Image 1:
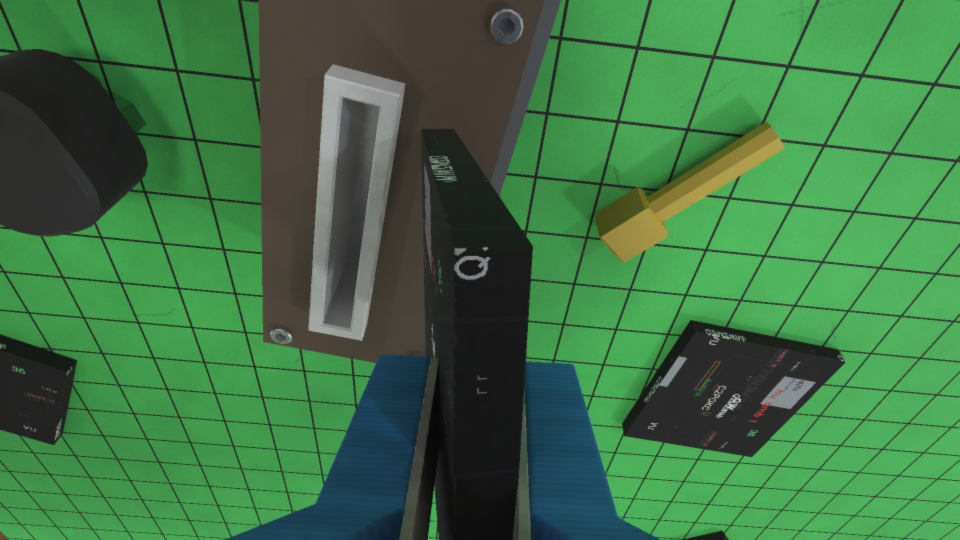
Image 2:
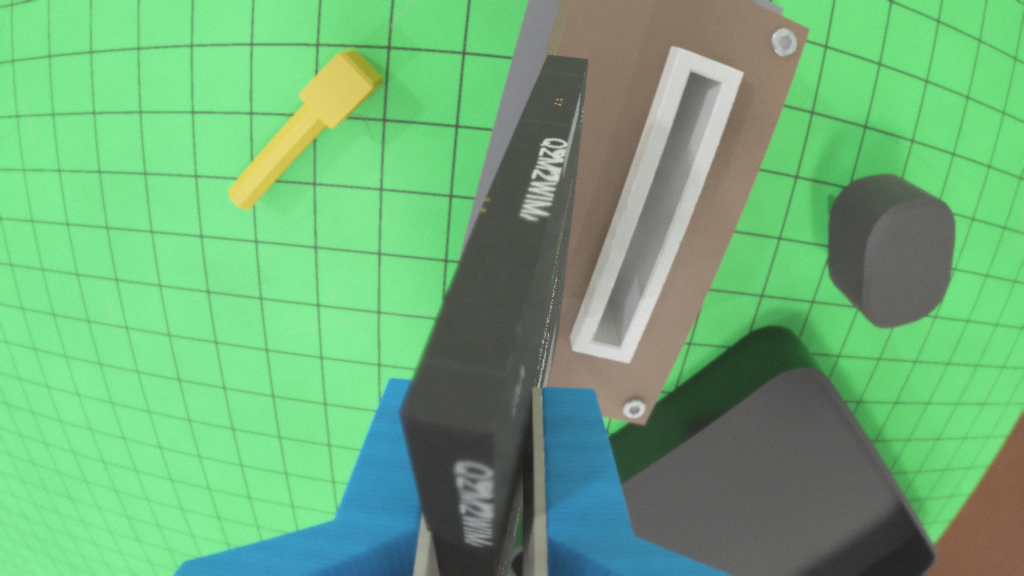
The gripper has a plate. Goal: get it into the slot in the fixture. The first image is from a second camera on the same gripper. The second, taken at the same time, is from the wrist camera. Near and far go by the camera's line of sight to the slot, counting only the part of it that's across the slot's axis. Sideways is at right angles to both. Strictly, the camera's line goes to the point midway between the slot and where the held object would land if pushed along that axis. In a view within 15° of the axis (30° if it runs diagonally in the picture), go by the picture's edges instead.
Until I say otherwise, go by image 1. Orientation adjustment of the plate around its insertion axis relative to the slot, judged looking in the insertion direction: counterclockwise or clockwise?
clockwise

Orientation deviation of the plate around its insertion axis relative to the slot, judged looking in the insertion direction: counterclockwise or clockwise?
counterclockwise

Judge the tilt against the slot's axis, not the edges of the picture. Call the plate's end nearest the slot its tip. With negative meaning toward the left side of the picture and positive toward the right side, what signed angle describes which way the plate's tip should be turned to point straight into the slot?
+5°

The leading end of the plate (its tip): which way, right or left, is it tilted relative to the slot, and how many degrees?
Left, 5°

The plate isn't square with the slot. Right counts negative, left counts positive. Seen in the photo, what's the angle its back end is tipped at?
-5°

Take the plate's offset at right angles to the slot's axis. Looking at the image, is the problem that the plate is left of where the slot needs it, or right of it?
It's right of it.

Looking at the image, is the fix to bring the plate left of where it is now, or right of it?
The fix is to bring it left.

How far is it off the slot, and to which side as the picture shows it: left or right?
22.1 mm to the right

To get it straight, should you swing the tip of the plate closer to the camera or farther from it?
closer

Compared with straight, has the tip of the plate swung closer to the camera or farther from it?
farther
